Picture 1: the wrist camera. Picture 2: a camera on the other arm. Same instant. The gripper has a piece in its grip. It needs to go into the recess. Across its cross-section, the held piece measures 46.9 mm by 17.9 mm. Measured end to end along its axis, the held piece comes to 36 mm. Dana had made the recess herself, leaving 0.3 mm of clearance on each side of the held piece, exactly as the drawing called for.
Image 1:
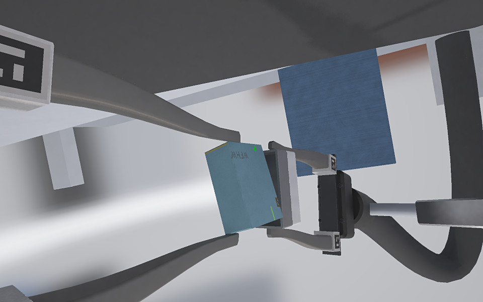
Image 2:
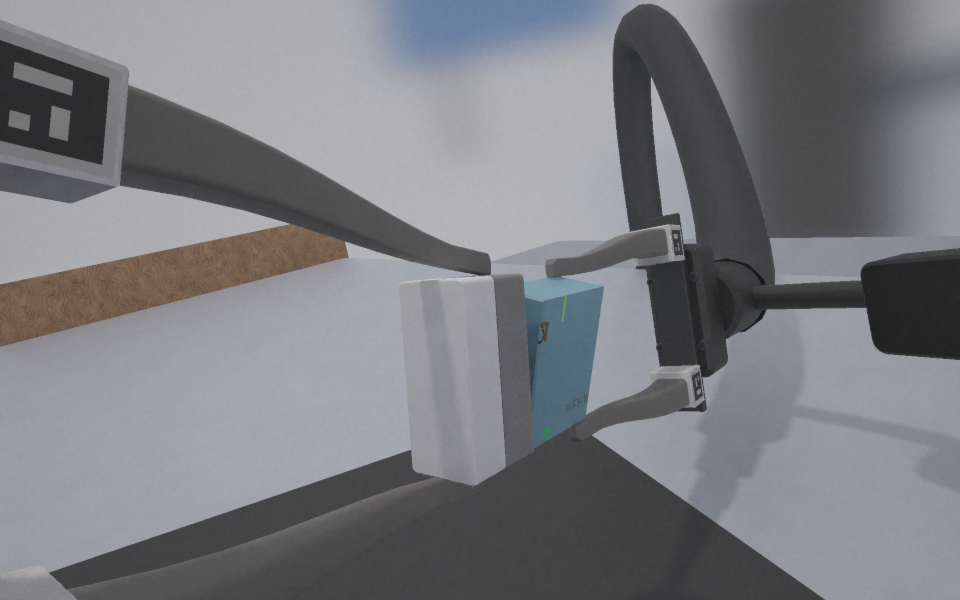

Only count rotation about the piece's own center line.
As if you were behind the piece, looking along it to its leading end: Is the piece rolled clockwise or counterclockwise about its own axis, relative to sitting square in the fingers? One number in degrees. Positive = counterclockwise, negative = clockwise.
+19
